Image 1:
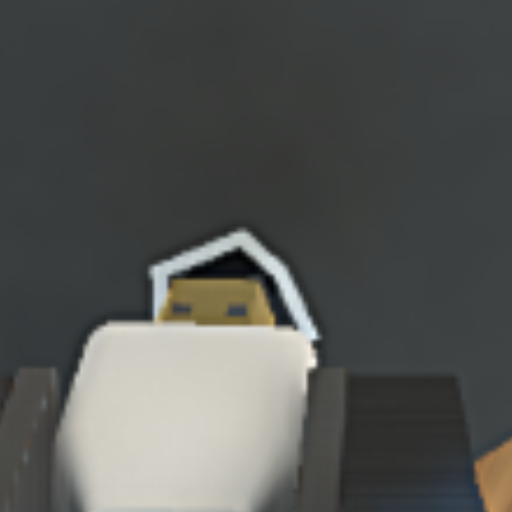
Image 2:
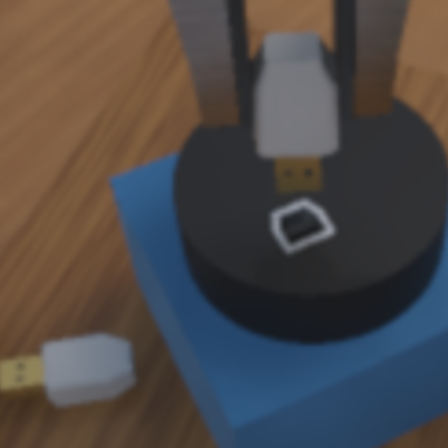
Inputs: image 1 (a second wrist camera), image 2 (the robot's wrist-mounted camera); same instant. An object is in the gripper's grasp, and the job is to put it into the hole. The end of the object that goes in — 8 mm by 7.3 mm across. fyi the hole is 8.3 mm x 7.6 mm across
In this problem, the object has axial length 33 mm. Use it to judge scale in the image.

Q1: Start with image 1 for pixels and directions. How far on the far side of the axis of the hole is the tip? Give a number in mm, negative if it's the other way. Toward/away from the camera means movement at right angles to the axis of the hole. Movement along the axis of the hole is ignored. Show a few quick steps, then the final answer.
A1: Image 1: tip at (215, 329), hole at (225, 306)
Image 2: tip at (298, 177), hole at (300, 224)
Let g be the gap along the axis, d the offset away from image 1's camera, and s the offset to the right in image 1
s ≈ -0.4 mm
In image 1 it looks 1.6 mm out along the axis: 0.38 g + 0.93 d = 1.6
In image 2 it looks 8.9 mm out along the axis: 0.59 g - 0.79 d - 0.14 s = 8.9
Solving: g = 11.2 mm, d = -2.8 mm
Final answer: -2.8

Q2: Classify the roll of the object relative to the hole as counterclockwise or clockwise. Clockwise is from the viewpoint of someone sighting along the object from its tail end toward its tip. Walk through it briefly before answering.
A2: Across its tip, its midline runs from (156, 327) to (275, 331)
Matched to the hole, that would run from (161, 351) to (270, 307)
So it's rolled about 25° clockwise
Final answer: clockwise

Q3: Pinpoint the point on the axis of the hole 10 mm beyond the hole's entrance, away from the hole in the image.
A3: (214, 361)

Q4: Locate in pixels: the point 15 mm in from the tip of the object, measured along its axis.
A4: (196, 423)

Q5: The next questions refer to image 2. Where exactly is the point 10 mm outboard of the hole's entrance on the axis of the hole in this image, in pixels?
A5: (298, 192)

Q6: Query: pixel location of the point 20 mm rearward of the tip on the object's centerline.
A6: (295, 103)

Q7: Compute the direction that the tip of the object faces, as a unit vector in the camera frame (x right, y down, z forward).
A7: [0.08, 0.71, 0.70]

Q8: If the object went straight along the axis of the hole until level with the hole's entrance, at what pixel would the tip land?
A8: (300, 213)

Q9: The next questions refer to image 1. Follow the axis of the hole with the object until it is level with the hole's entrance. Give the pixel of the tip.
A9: (227, 270)

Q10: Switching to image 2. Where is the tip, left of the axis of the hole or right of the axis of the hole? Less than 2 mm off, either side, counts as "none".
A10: none
